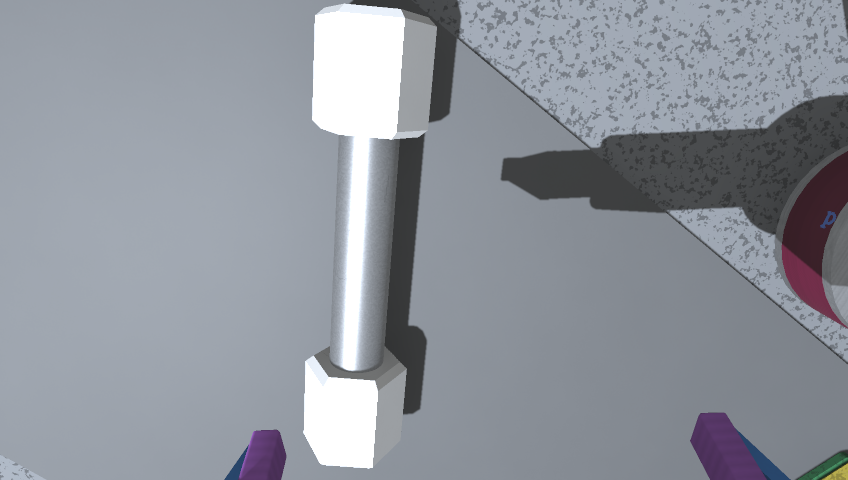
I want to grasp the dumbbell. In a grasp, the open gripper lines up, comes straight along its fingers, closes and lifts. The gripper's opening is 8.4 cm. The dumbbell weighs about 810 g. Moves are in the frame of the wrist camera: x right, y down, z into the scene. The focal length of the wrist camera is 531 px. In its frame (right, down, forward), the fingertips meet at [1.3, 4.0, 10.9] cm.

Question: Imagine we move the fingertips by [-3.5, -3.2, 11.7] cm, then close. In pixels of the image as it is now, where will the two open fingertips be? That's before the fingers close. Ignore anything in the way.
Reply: [274, 264] and [470, 255]

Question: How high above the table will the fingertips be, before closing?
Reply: 1.8 cm

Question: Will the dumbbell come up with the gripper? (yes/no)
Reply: yes
